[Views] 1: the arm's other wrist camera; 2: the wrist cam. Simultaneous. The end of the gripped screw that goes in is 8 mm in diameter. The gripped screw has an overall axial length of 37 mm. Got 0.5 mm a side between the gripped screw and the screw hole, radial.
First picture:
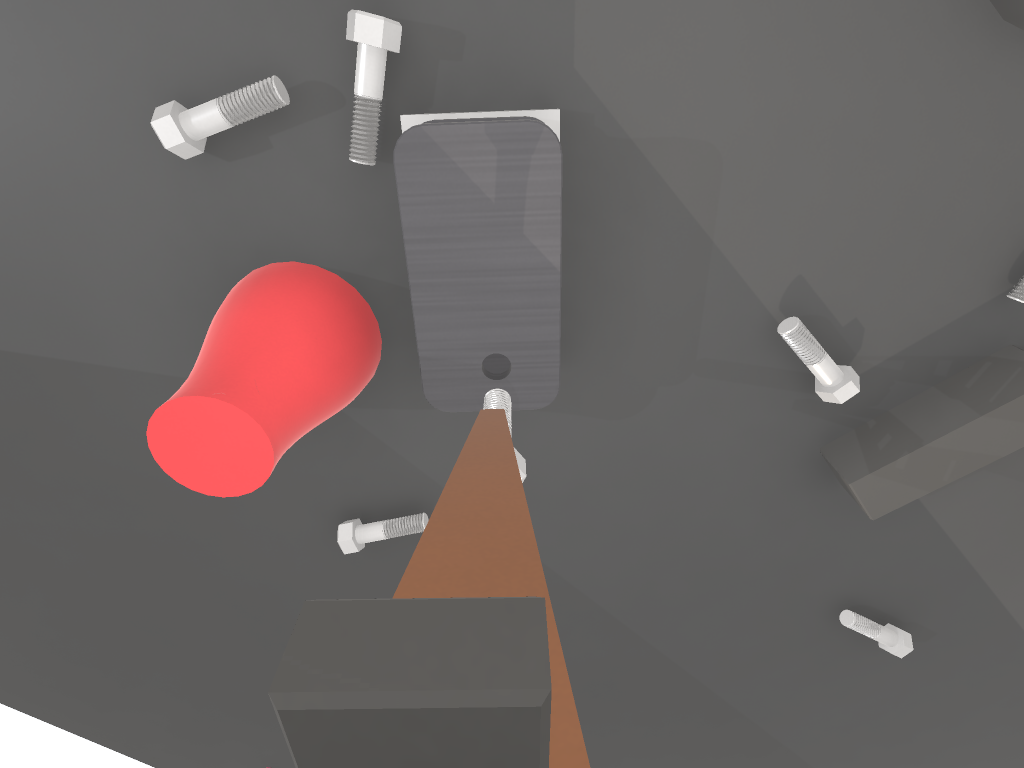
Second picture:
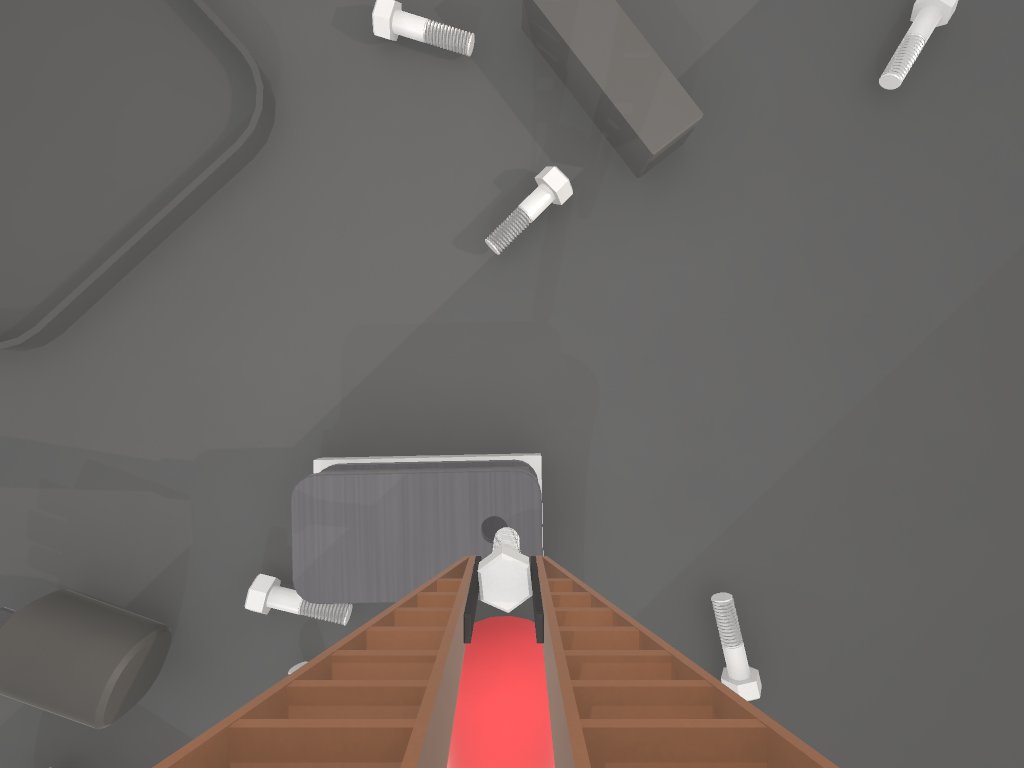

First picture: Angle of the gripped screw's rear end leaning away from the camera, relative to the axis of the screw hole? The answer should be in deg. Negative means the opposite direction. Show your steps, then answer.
If it were straight, the gripped screw would be seen about 30° from end-on
It's seen about 30° from end-on
Its rear end leans 30 - 30 = 0°
So: 0

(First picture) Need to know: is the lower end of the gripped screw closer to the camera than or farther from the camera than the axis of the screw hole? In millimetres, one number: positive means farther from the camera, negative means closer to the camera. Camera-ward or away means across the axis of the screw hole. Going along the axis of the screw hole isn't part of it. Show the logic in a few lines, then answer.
The first picture: tip at (497, 399), screw hole at (496, 366)
The second picture: tip at (506, 539), screw hole at (494, 529)
Let g be the gap along the axis, d the offset away from the first picture's camera, and s the offset to the right in the first picture
s ≈ 0.7 mm
In the first picture it looks 9.4 mm out along the axis: 0.45 g + 0.89 d = 9.4
In the second picture it looks 4.1 mm across the axis (right is positive): 1.0 d - 0.06 s = 4.1
Solving: g = 12.7 mm, d = 4.1 mm
So: 4.1

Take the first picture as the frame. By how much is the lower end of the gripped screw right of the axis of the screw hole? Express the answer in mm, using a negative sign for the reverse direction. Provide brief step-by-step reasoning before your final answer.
Tip at (497, 399), screw hole at (496, 366)
Gap along the axis ≈ 12.8 mm
Pushed straight in, it lands at (498, 379)
Its miss has a component of 2.3 px right
Scale that way ≈ 3.28 px/mm
Offset = 2.3 / 3.28 = 0.7 mm
So: 0.7
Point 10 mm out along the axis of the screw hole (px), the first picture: (495, 382)
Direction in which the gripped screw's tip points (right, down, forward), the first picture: [-0.01, -0.47, 0.88]
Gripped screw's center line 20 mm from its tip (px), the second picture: (505, 561)
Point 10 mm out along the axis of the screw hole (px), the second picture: (493, 538)
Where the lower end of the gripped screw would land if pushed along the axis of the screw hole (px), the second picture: (507, 528)
